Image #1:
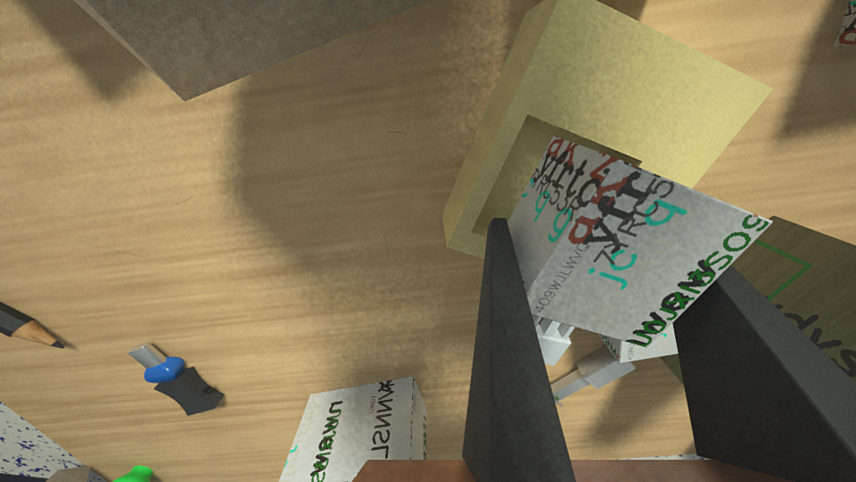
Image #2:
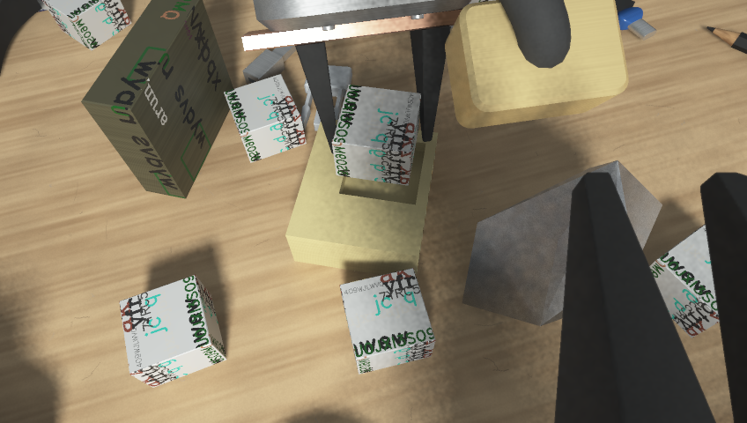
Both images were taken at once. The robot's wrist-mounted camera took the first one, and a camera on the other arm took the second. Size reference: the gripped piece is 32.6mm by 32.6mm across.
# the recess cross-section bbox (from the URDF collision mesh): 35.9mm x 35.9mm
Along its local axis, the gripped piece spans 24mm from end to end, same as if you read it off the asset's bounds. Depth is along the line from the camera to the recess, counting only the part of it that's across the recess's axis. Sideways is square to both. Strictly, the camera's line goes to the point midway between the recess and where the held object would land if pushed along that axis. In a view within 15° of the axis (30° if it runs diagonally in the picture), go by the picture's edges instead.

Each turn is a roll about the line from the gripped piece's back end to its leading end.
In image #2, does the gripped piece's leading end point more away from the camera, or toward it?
away
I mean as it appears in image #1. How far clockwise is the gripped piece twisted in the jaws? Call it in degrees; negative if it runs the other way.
19
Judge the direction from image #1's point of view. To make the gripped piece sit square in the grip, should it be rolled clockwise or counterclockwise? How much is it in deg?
counterclockwise, 19°
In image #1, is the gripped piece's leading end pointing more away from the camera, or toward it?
away
